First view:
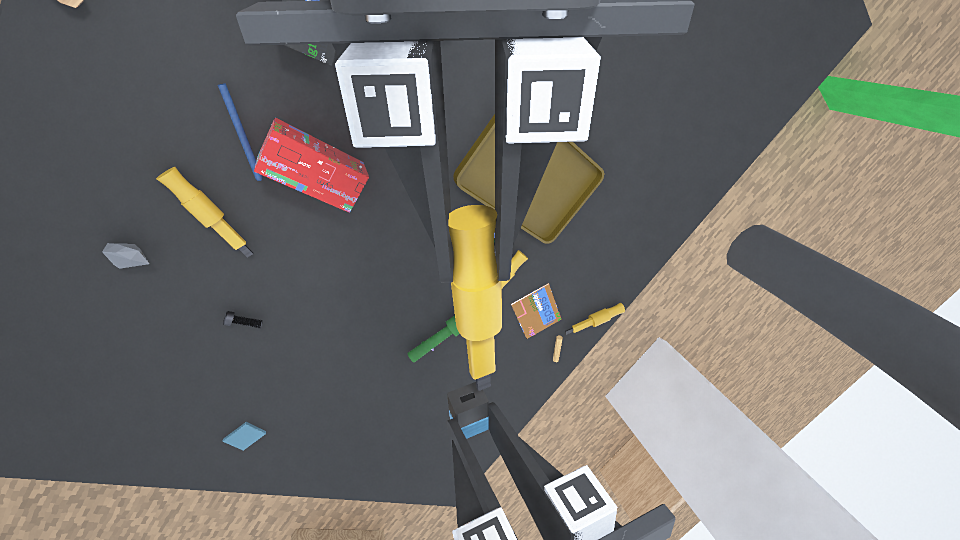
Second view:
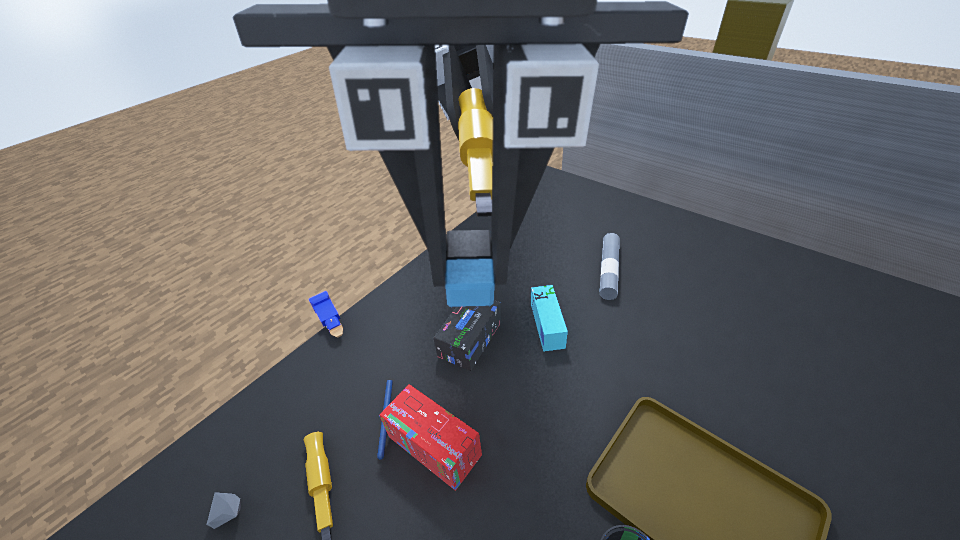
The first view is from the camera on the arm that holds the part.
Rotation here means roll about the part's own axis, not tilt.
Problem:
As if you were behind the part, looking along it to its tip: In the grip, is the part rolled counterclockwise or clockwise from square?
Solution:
Counterclockwise
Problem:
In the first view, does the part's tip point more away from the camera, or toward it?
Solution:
Away
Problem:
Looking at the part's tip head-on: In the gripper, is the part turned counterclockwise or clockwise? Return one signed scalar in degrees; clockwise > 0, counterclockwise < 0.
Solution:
22
